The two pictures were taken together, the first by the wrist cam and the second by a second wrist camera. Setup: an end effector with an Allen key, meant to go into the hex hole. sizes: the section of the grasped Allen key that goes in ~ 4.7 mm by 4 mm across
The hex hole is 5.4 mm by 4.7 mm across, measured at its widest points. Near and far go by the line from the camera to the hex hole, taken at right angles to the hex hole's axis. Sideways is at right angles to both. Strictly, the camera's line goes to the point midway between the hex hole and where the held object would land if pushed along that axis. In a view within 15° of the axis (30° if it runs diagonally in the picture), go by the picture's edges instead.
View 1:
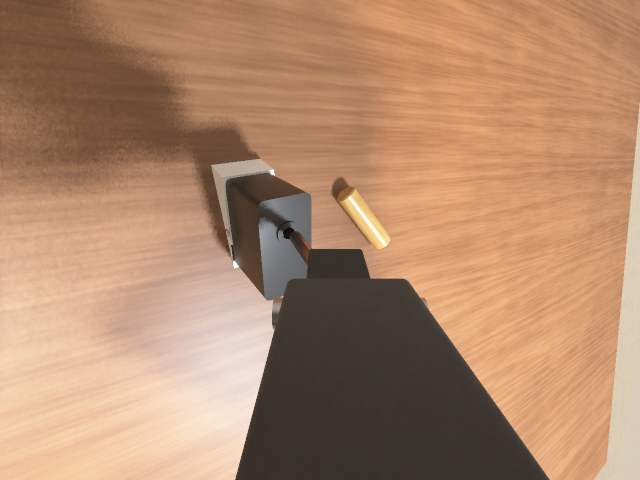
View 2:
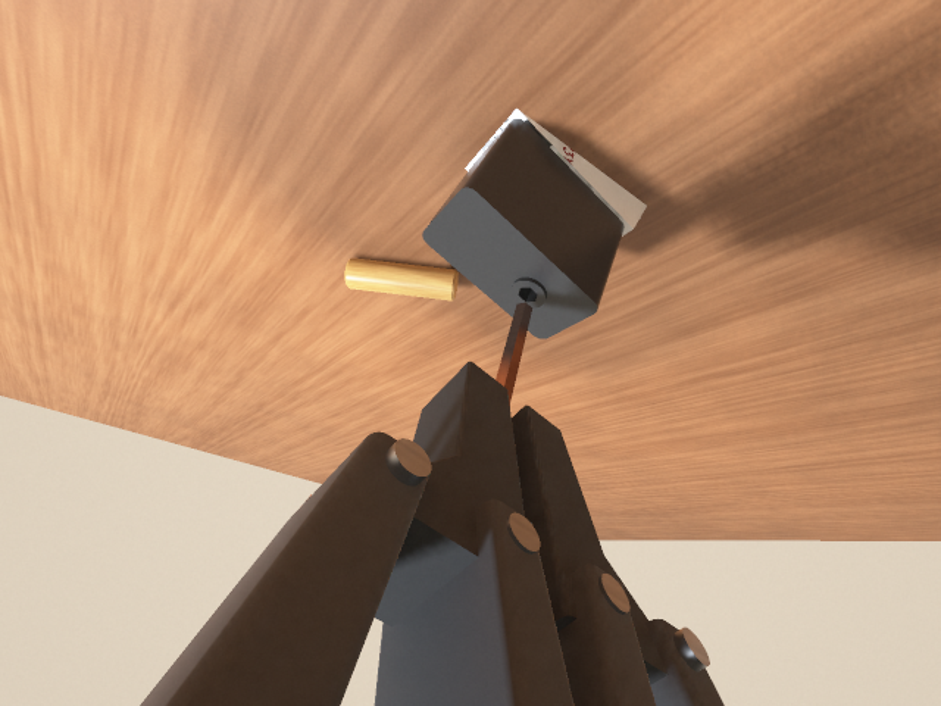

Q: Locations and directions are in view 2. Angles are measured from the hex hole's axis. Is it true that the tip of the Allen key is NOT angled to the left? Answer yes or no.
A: no

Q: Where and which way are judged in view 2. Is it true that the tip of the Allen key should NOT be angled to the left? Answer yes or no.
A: yes

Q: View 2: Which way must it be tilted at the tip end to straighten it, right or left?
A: right

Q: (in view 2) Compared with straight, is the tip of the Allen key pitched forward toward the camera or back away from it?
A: The tip is pitched back away from the camera.

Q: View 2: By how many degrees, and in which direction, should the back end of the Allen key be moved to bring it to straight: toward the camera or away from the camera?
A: 11.4°, away from the camera

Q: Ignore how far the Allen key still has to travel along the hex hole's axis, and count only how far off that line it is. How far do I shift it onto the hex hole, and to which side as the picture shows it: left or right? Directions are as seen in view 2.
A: 1 mm to the left

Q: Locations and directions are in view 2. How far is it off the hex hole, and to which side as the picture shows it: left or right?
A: 1 mm to the right
